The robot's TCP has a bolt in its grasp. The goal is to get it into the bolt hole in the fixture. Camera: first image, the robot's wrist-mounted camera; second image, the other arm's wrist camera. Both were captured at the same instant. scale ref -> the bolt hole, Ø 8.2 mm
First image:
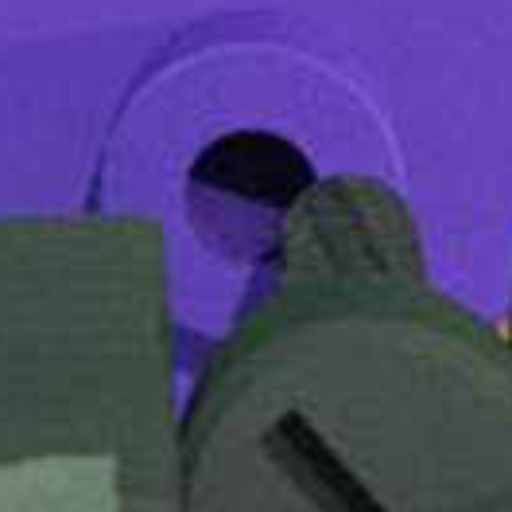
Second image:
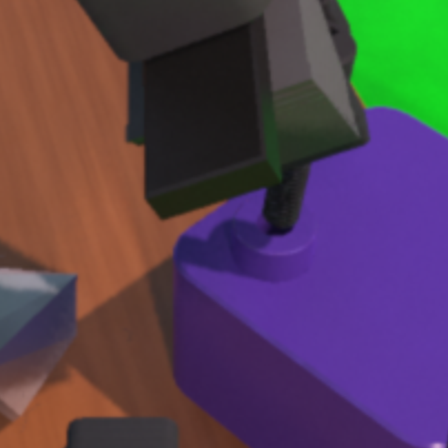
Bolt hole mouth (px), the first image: [251, 196]
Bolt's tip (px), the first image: [350, 241]
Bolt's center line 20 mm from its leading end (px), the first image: [356, 340]
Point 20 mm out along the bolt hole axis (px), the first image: [244, 316]
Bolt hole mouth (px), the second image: [275, 222]
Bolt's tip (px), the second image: [280, 215]
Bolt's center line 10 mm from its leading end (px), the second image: [287, 179]
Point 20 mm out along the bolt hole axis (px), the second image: [281, 154]
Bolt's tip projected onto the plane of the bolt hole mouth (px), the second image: [277, 241]
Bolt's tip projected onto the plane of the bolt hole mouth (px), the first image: [347, 197]
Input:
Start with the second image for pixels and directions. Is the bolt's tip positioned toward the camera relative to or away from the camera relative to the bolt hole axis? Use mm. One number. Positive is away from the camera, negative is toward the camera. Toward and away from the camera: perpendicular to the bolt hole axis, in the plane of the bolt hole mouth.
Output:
-5.6
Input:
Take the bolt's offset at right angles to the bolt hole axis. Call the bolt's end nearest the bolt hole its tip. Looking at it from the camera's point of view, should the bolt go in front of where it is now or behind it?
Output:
behind
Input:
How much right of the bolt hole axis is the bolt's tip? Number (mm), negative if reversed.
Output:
+0.9
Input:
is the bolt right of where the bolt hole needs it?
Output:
yes
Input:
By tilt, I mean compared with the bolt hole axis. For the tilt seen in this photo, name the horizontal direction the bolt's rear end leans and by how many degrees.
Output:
Right, 5.0°
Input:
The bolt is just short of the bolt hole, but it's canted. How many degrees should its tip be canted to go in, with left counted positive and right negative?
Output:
-5.0°
